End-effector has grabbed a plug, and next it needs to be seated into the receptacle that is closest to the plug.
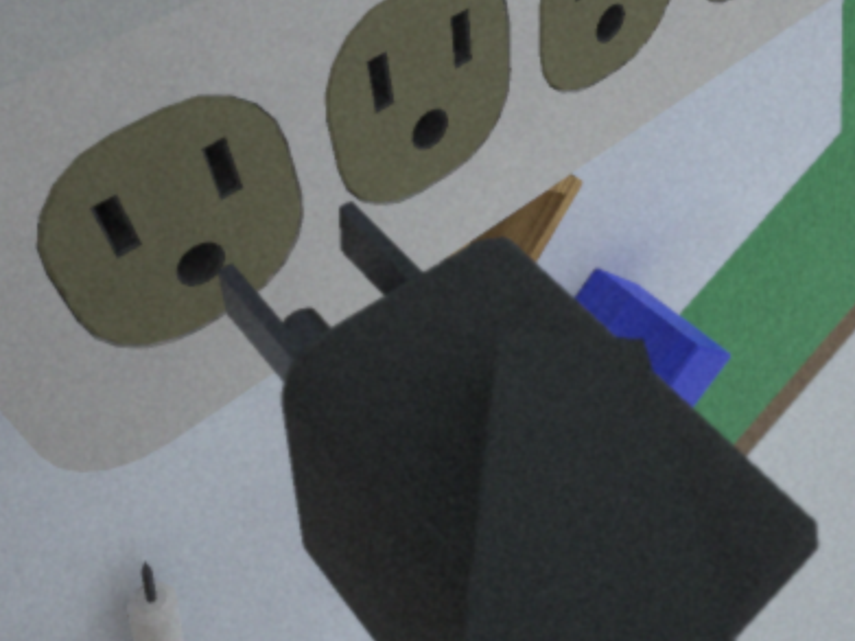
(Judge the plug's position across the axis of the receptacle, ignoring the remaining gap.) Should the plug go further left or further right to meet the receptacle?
left
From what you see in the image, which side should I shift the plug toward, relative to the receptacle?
The left
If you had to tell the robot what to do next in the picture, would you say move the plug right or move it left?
I'd say move it left.
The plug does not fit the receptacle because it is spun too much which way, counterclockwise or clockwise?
clockwise
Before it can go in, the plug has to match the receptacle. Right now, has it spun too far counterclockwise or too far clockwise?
clockwise
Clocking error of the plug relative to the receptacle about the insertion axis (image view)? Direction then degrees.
CW 5 deg
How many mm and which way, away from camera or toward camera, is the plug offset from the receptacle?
4.1 mm toward the camera.
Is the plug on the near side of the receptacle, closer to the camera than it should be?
Yes
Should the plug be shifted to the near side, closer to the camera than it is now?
No
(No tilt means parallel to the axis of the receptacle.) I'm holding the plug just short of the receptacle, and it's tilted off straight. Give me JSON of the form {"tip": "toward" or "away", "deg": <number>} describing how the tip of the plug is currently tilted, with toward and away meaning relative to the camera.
{"tip": "toward", "deg": 7}
